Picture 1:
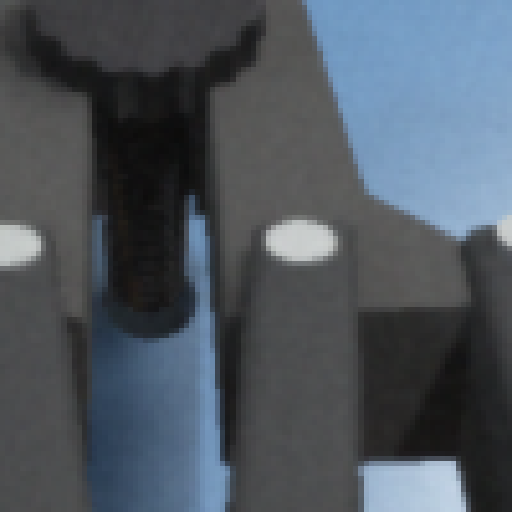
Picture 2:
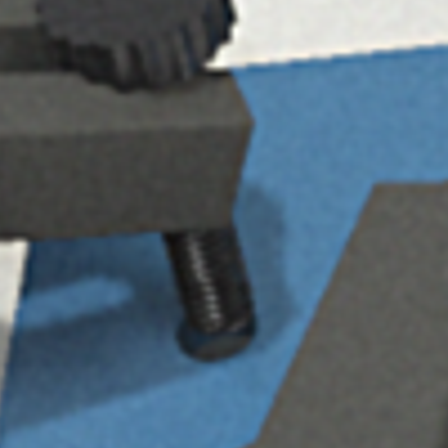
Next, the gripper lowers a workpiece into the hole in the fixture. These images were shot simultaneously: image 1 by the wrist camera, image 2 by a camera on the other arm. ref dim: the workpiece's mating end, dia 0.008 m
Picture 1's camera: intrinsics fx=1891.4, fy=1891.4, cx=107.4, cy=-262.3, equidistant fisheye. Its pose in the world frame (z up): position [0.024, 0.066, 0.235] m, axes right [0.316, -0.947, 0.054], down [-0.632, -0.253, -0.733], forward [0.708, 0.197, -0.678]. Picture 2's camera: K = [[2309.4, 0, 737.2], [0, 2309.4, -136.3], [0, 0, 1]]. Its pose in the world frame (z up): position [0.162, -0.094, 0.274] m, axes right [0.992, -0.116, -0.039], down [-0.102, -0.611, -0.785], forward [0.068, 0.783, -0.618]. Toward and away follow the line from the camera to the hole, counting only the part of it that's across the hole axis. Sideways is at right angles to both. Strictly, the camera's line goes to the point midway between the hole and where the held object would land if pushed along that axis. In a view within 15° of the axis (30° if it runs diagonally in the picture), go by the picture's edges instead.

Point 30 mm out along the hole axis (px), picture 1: (175,119)
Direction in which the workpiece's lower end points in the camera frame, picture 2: [0.07, 0.82, 0.56]
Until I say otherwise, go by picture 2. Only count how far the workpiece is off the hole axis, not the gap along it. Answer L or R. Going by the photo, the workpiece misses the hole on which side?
R
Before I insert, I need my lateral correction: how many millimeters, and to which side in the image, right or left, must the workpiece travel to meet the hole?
0.9 mm, left
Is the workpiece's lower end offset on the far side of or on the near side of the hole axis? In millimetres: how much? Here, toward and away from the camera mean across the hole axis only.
Far side, 0.6 mm
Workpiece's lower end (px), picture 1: (146,279)
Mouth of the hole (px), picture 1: (150,298)
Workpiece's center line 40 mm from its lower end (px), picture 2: (143,31)
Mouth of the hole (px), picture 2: (216,330)
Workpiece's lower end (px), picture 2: (220,312)
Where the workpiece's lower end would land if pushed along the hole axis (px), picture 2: (224,324)
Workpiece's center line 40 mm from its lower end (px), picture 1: (144,22)
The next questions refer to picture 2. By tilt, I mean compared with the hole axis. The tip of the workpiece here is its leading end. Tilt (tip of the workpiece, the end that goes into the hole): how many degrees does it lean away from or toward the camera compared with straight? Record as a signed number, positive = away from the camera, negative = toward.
-4°
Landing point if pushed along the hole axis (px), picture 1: (144,290)
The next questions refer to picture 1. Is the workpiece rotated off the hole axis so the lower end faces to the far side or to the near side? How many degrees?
Far side, 1°
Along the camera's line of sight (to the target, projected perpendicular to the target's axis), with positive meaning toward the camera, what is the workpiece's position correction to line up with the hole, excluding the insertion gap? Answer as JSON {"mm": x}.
{"mm": 0.9}
